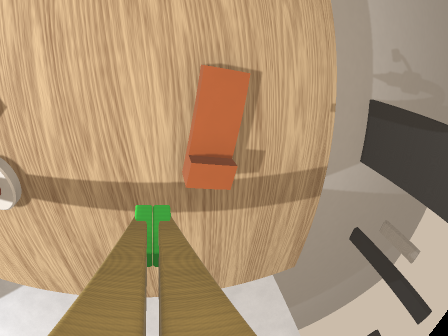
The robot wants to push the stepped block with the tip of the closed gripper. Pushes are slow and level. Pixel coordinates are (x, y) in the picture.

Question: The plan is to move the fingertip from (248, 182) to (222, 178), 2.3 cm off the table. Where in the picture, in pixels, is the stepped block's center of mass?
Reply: (214, 137)

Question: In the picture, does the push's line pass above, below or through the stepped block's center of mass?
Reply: Below it

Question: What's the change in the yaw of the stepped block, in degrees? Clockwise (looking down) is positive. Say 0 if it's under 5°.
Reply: 11
